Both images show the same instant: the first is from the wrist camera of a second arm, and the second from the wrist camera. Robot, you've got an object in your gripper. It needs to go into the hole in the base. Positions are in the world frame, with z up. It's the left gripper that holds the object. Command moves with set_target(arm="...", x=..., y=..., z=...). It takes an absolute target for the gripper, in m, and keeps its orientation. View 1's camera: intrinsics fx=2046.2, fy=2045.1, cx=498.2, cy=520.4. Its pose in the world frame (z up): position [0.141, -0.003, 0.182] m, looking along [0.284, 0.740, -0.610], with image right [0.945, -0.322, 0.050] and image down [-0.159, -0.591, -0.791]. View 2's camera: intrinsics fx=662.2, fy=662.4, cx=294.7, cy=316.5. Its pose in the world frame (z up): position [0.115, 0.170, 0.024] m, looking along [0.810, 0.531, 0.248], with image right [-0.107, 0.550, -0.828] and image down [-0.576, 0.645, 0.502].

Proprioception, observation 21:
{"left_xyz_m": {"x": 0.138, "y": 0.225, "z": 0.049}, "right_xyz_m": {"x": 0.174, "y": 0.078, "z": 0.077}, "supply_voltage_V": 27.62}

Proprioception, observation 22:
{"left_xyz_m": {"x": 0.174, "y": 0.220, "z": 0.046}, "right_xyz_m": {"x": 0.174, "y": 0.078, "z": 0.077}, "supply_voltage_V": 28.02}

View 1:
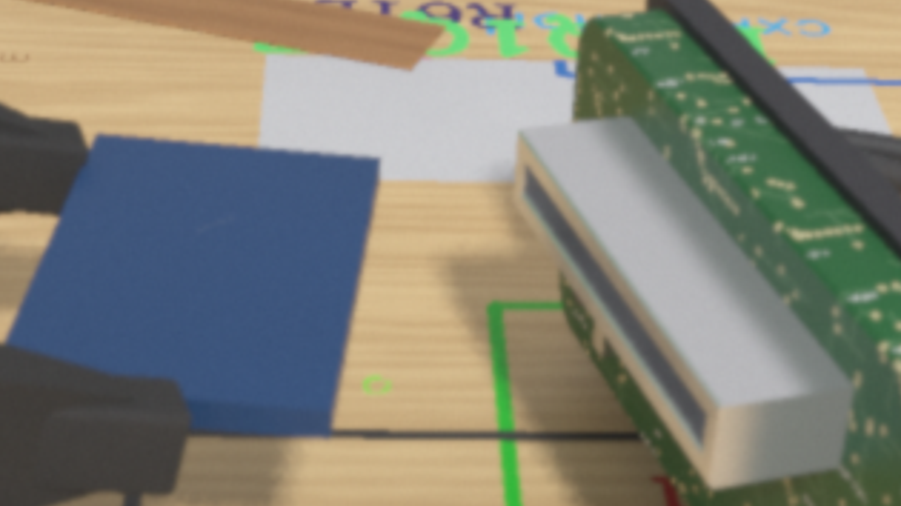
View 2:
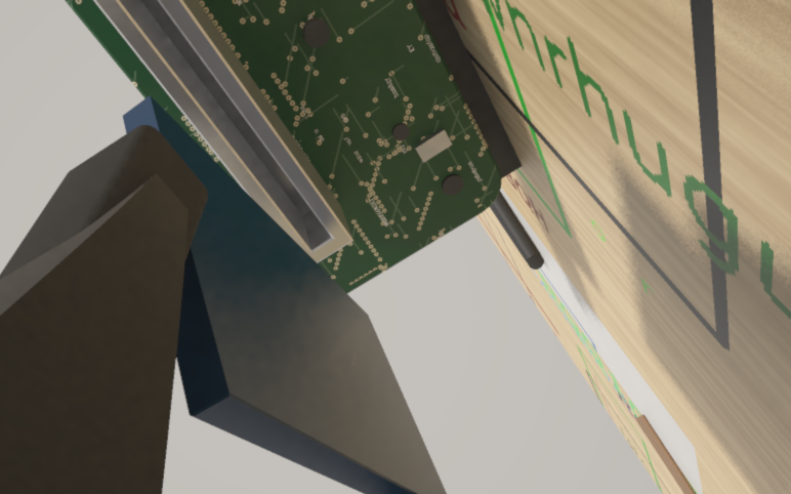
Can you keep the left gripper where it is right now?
set_target(arm="left", x=0.174, y=0.220, z=0.046)
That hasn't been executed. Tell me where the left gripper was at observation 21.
{"x": 0.138, "y": 0.225, "z": 0.049}
